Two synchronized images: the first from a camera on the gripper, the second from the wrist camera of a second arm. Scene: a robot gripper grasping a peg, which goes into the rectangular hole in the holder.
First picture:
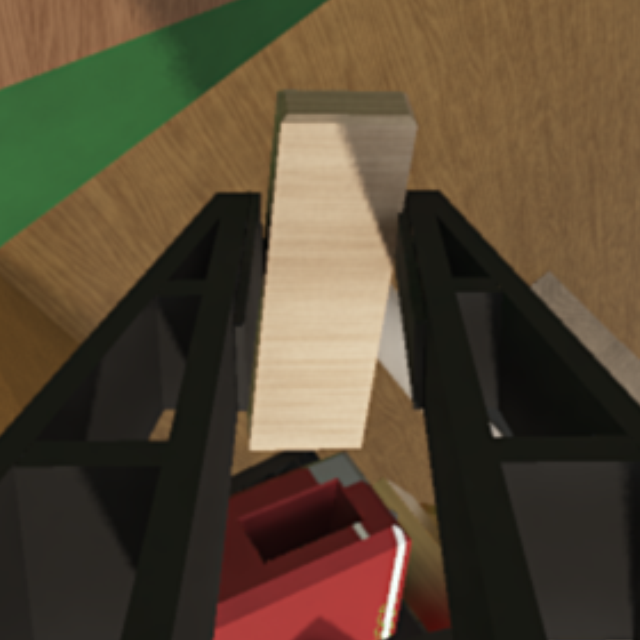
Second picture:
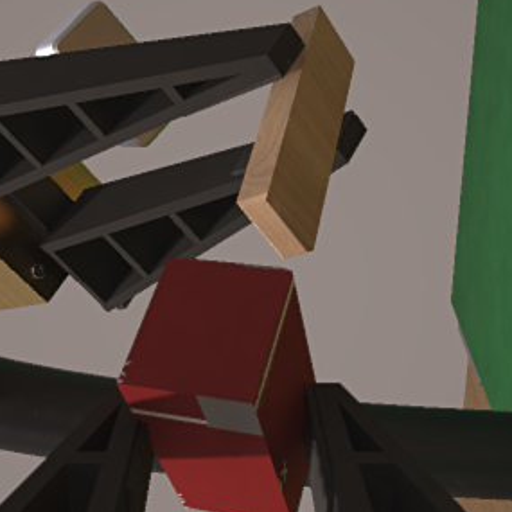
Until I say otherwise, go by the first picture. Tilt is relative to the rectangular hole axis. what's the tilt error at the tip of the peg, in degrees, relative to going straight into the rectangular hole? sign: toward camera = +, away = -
-4°

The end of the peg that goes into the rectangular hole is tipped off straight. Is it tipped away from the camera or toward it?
away

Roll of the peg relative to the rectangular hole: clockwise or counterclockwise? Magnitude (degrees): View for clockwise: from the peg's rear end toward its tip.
clockwise, 24°

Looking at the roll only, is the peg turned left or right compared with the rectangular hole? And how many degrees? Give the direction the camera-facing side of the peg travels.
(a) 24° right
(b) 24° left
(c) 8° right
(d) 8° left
b

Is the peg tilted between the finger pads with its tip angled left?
yes

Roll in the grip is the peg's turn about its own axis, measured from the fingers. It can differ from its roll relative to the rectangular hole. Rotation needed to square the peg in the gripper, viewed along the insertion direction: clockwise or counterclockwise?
Clockwise

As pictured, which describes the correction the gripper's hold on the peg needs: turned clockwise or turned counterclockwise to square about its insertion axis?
It needs to be turned clockwise.

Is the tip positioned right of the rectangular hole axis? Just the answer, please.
no

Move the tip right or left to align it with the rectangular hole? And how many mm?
right, 2 mm

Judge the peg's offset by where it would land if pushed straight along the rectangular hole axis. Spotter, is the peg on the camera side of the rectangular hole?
Yes
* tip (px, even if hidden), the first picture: [302, 433]
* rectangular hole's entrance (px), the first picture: [302, 518]
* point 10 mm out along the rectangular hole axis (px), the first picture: [307, 476]
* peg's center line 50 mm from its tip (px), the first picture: [337, 176]
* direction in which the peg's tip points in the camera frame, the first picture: [-0.10, 0.85, 0.52]
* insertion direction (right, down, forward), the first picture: [-0.09, 0.88, 0.47]
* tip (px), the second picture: [274, 230]
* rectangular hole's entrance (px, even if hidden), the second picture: [246, 310]
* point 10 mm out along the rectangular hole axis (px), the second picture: [260, 266]
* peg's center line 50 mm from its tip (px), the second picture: [317, 68]
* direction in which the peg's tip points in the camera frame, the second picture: [-0.22, 0.77, -0.60]
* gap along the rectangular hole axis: 21 mm
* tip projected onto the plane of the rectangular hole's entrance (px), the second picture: [246, 316]
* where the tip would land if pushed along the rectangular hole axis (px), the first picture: [292, 524]

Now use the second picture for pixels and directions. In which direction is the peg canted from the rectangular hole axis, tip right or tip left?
right

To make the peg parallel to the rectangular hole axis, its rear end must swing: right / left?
right
